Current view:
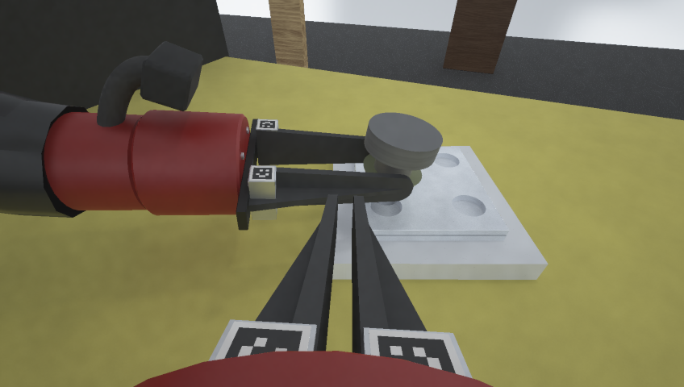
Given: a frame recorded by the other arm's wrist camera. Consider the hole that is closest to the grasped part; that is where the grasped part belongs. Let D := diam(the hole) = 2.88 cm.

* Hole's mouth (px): (386, 205)
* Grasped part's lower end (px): (383, 194)
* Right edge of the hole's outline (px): (402, 207)
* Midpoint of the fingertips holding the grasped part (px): (401, 168)
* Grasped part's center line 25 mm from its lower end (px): (391, 172)
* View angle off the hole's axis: 49°
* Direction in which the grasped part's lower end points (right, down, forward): [-0.14, 0.73, 0.66]
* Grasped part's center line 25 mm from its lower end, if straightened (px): (386, 172)
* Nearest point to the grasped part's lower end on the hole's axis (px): (387, 197)
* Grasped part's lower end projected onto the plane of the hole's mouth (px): (382, 203)

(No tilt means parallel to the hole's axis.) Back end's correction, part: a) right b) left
b

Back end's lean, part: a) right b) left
a

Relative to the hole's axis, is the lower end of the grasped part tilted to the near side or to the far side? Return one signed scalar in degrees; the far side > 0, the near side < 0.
0
